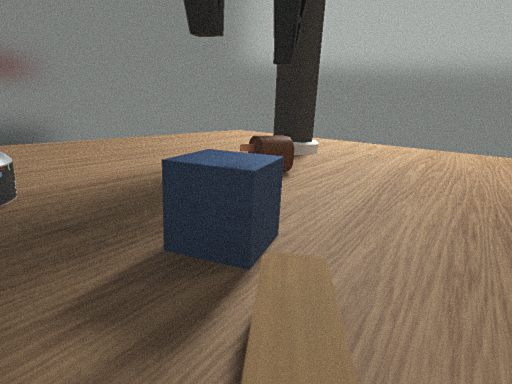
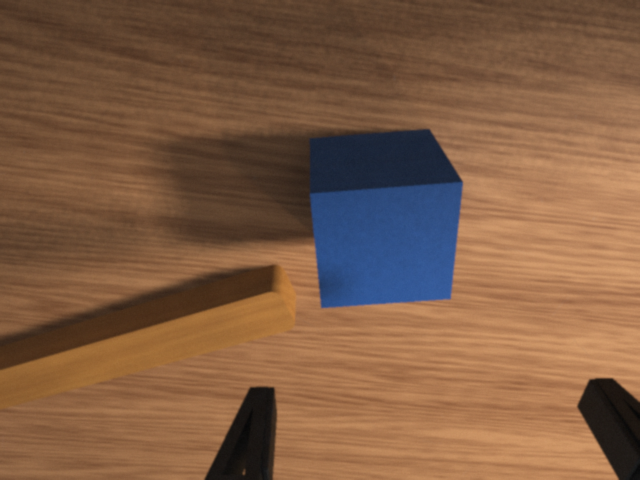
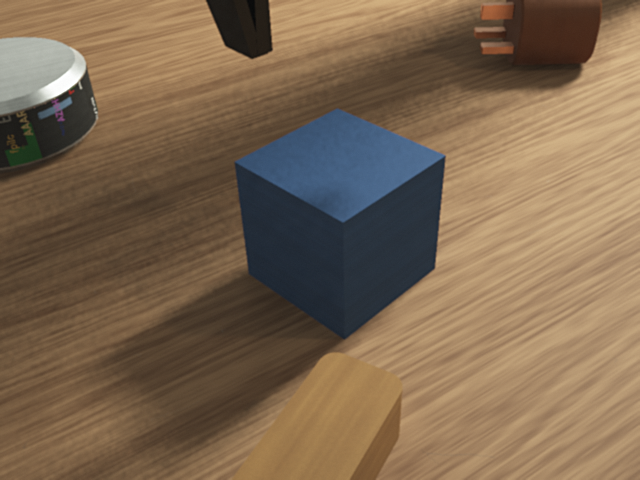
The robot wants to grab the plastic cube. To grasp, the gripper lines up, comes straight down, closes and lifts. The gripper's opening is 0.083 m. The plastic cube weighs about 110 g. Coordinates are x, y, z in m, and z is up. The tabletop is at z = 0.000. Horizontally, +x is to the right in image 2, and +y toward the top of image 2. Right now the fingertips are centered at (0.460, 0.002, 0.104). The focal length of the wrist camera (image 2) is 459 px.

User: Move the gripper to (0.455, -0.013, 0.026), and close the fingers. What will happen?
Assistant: It's held firmly, and lifts cleanly.
